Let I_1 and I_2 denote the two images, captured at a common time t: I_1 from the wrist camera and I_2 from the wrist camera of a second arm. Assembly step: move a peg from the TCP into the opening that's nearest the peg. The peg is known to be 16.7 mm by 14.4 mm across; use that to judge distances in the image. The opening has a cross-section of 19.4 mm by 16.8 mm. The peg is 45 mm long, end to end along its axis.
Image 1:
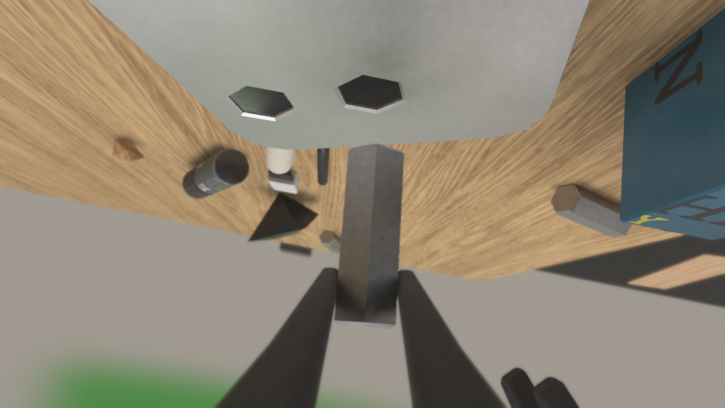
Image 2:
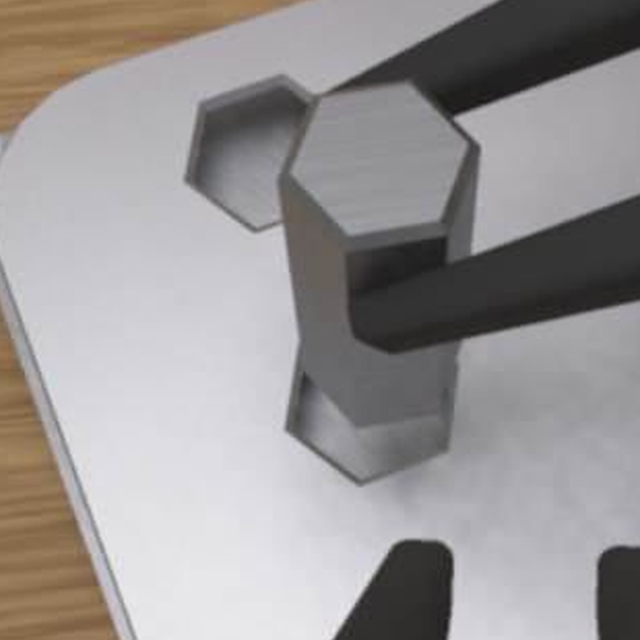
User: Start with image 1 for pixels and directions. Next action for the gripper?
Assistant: Tilt the peg's rear end 2 degrees right, pivoting on its tip. Twist it 12 degrees counterclockwise, as seen from its rear end. Shift the peg 2 mm left. Then slide it straight in.
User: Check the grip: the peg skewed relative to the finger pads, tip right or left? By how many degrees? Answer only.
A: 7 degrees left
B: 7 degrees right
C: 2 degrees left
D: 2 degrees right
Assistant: D
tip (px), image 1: (376, 154)
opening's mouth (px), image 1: (370, 95)
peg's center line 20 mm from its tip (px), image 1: (371, 226)
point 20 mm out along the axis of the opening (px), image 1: (368, 162)
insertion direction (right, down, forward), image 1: [0.03, -0.96, 0.29]
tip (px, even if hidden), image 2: (383, 359)
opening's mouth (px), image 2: (372, 395)
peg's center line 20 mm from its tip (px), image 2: (382, 282)
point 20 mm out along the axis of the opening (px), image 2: (375, 336)
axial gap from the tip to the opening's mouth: 18 mm
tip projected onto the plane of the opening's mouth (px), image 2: (380, 410)
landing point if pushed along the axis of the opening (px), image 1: (377, 94)
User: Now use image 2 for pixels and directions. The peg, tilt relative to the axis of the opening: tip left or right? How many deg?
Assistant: 1 degree right
